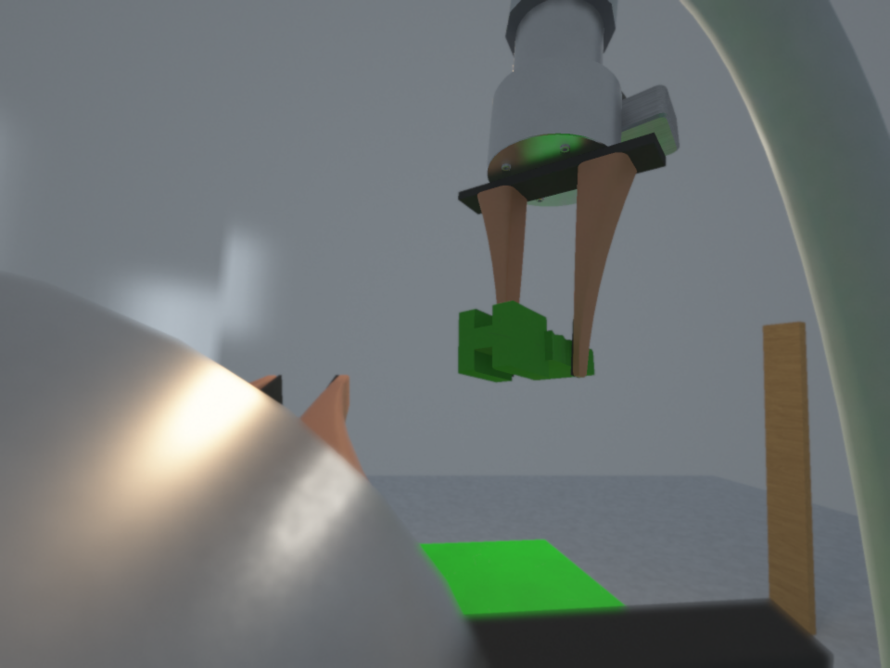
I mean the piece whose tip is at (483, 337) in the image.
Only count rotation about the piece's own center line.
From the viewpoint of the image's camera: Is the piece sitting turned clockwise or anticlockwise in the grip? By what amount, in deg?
6 degrees anticlockwise
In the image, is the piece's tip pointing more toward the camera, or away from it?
Toward
